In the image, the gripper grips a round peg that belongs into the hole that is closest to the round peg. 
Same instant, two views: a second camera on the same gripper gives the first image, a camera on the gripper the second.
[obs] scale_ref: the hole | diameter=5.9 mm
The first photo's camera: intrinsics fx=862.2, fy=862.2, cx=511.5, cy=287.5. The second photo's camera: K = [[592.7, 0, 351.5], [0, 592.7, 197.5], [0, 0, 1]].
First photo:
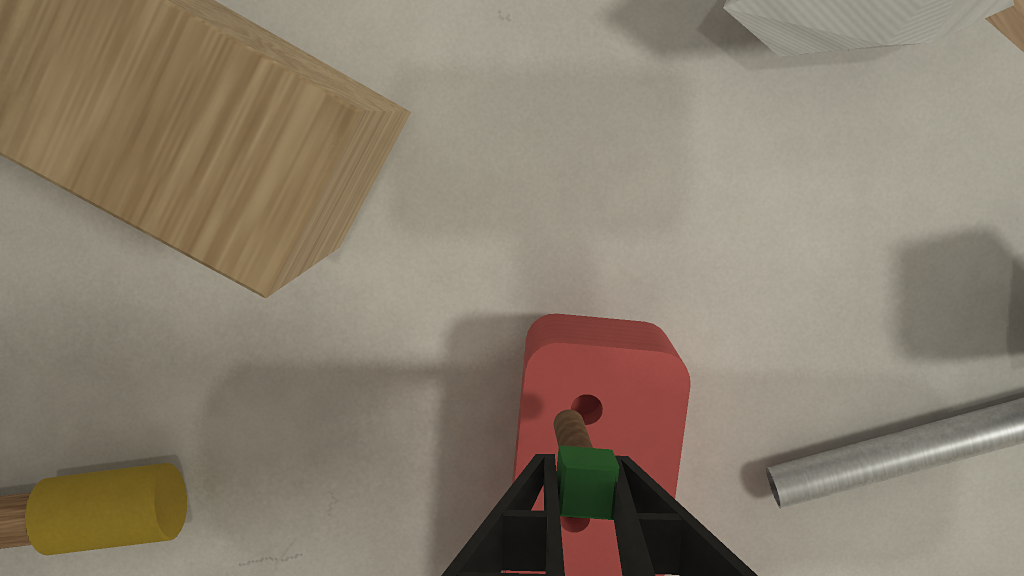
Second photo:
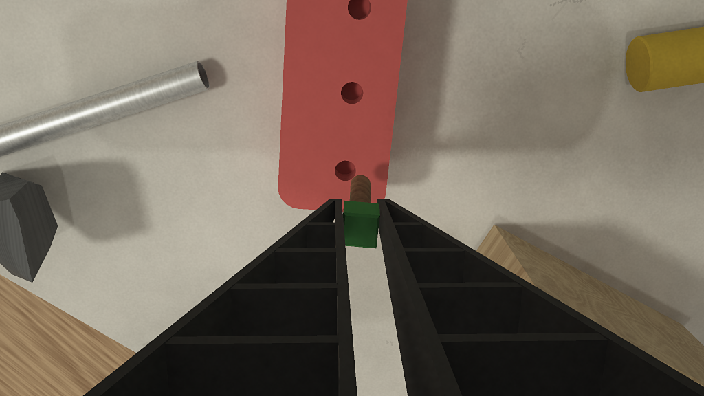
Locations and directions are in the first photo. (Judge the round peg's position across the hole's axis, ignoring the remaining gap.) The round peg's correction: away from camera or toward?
Away from the camera.

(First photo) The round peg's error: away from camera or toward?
Toward the camera.

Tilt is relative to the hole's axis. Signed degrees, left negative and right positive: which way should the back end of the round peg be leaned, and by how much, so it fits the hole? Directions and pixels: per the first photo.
-3°

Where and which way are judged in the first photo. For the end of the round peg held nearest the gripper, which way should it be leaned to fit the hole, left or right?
left

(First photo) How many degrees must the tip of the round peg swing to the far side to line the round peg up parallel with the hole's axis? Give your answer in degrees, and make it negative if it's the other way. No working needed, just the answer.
-1

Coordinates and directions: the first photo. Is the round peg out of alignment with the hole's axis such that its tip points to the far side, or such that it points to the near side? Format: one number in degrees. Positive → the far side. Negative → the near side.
1
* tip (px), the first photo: [568, 423]
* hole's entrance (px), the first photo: [586, 409]
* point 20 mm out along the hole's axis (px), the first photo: [594, 451]
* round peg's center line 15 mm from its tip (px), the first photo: [577, 455]
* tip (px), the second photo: [360, 184]
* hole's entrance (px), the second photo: [345, 170]
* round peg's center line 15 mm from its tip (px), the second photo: [360, 206]
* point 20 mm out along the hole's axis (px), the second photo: [347, 195]
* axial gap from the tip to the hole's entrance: 1.0 cm
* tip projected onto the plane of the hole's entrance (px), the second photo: [358, 173]
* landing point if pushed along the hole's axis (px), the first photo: [566, 405]

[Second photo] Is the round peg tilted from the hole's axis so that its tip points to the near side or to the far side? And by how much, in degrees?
1° to the near side
